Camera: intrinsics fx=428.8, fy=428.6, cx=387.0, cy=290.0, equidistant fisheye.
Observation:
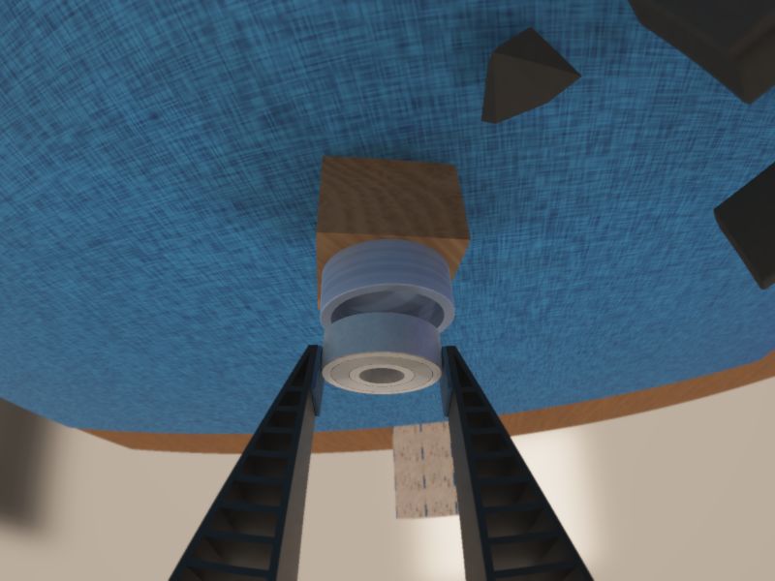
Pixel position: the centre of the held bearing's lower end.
(381, 339)

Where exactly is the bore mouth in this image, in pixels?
(387, 320)

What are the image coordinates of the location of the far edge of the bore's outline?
(388, 343)

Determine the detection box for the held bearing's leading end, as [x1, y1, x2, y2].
[324, 312, 439, 361]

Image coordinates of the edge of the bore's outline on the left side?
(331, 322)

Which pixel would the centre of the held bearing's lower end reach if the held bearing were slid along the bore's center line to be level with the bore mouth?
(381, 317)

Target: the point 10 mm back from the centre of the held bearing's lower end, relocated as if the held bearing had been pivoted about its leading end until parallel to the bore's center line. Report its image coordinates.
(383, 367)

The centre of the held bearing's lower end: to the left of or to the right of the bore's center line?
left

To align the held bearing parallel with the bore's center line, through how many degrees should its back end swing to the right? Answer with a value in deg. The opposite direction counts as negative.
2

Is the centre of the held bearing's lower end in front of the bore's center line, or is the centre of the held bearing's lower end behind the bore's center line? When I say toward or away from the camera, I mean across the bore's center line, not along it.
in front

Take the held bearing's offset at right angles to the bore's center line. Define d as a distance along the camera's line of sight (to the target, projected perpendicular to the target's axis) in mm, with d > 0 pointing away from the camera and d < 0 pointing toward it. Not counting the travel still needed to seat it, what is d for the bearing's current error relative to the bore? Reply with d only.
-2

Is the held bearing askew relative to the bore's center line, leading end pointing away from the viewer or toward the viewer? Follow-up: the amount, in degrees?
0°
